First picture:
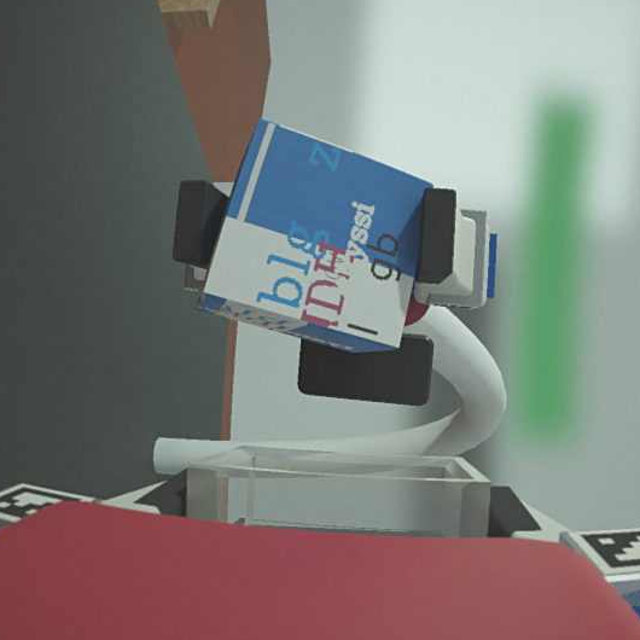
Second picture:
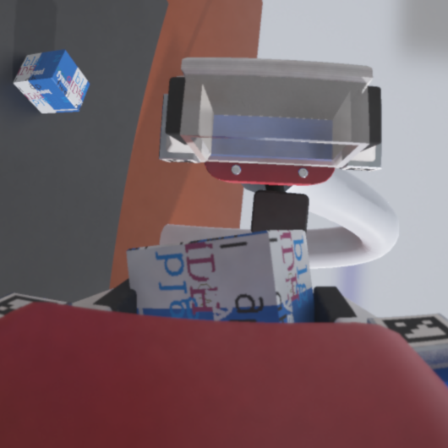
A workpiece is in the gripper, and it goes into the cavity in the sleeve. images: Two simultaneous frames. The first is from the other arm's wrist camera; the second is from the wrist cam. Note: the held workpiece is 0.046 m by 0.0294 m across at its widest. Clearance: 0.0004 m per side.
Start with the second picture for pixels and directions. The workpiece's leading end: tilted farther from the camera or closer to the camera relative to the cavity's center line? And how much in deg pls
2.8° farther
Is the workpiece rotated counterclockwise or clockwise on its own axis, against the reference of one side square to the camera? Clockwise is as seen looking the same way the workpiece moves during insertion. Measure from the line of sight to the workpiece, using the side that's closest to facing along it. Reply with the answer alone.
Counterclockwise
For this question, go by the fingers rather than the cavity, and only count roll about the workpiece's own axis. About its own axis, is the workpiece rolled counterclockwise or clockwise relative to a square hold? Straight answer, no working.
Counterclockwise
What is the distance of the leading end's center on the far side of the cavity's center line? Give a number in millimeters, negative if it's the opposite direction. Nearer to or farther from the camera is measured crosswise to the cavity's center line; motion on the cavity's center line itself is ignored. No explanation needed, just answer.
-12.4
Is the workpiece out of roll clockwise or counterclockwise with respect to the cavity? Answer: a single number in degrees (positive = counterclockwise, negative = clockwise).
24.0
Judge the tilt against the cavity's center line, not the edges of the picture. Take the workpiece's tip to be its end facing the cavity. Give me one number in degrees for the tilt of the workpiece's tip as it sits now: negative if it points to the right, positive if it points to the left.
+9.9°
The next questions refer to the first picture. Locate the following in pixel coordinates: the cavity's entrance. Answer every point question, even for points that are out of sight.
[344, 462]
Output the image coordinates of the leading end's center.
[289, 328]
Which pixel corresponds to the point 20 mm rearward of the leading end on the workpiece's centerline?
[309, 251]
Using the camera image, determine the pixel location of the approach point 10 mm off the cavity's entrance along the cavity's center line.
[346, 416]
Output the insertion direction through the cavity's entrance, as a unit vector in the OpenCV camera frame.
[-0.05, 0.99, -0.12]
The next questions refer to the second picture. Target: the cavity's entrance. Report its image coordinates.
[273, 153]
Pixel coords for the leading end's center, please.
[216, 240]
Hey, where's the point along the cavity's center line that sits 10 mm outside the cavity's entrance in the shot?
[272, 182]
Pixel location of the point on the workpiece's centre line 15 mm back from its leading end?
[222, 290]
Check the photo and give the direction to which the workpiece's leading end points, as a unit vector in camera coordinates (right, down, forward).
[-0.12, -0.98, 0.18]
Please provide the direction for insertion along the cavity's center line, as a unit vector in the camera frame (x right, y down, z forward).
[0.05, -0.99, 0.14]
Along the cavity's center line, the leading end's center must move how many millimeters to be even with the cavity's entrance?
30.0 mm
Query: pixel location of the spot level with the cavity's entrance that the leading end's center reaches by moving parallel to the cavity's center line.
[222, 141]
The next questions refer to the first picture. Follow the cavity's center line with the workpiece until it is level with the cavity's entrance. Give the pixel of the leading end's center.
[283, 451]
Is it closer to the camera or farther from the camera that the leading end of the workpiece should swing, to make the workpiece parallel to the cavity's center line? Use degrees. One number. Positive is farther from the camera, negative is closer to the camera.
1.0
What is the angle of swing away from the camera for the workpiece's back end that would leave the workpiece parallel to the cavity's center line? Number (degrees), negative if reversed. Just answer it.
-1.0
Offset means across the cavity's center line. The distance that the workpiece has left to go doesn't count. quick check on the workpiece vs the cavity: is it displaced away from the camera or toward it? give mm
away from the camera, 15.2 mm
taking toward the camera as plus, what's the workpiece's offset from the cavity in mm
-15.2 mm
